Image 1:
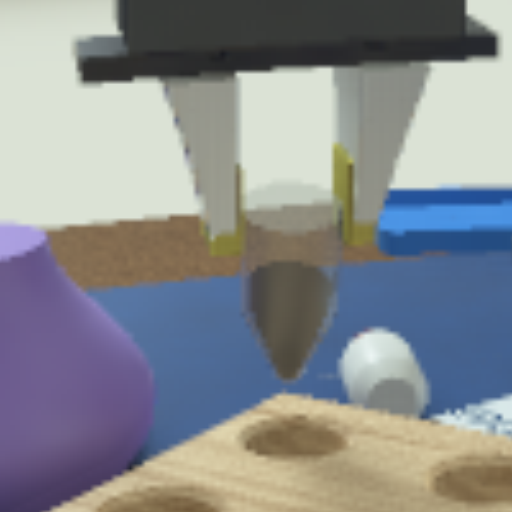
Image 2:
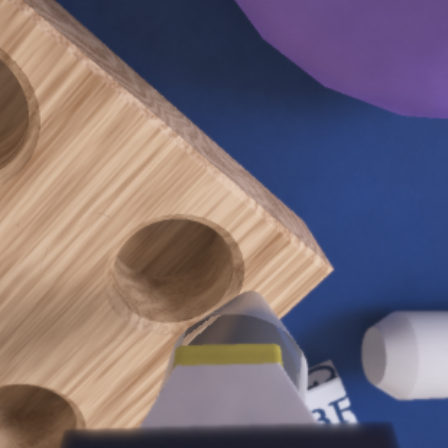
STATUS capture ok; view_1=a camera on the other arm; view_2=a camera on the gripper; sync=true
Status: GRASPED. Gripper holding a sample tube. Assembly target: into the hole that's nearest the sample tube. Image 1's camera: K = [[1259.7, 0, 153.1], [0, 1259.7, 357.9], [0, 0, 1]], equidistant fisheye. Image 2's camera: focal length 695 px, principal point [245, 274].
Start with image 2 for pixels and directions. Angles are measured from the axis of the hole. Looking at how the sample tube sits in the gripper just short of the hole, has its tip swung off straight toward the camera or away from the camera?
Its tip has swung 5° away from the camera.
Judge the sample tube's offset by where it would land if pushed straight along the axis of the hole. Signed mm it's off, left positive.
-13.0 mm
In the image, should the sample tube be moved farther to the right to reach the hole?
No
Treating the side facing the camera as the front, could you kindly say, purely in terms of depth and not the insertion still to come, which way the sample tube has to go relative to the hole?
Toward the front
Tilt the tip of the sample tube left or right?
Left
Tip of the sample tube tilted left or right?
Right
